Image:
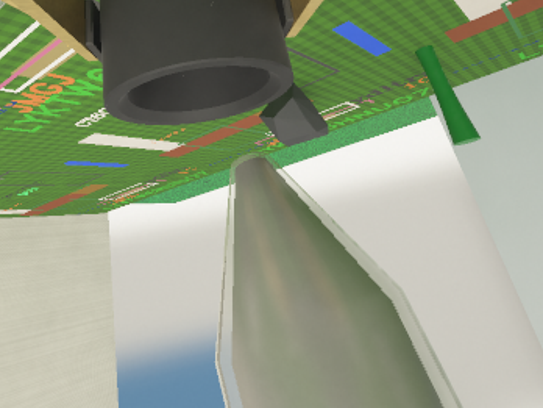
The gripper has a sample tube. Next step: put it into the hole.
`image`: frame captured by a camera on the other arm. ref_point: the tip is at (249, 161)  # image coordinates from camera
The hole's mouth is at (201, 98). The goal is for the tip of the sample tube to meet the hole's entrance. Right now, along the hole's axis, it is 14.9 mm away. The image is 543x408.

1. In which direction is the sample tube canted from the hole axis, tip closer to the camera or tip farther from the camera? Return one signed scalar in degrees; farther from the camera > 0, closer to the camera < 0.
+13

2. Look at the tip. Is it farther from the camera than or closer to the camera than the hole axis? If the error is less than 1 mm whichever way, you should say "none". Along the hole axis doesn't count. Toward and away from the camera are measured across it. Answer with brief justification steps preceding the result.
Tip at (249, 161), hole at (201, 98)
Gap along the axis ≈ 14.9 mm
Pushed straight in, it lands at (234, 83)
Its miss has a component of 8.8 px closer to the camera
Scale that way ≈ 1.56 px/mm
Offset = 8.8 / 1.56 = 5.6 mm
Final answer: Closer

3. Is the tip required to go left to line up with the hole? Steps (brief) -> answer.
Tip at (249, 161), hole at (201, 98)
Gap along the axis ≈ 14.9 mm
Pushed straight in, it lands at (234, 83)
Its miss has a component of 35.7 px right
Scale that way ≈ 4.95 px/mm
Offset = 35.7 / 4.95 = 7.2 mm
Final answer: Yes

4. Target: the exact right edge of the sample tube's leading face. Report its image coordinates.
(267, 155)

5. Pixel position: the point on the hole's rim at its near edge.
(193, 73)

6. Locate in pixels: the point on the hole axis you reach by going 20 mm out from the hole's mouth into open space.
(216, 200)

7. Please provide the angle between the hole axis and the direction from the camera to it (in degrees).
72°
